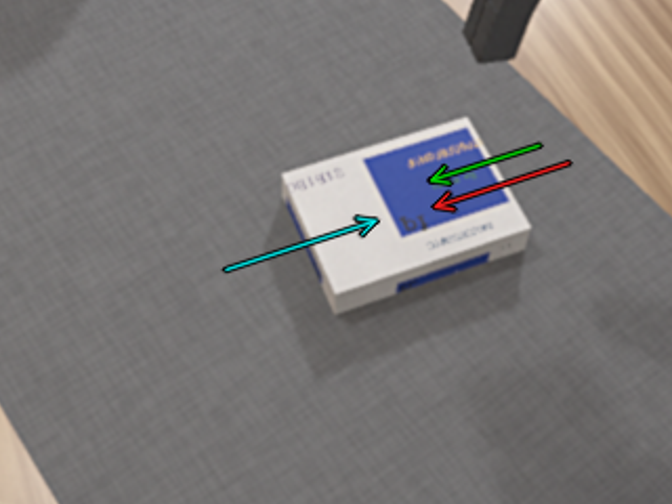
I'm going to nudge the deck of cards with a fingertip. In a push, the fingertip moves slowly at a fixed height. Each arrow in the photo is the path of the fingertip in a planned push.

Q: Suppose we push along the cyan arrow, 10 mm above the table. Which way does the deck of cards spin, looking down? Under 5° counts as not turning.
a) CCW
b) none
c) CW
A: b
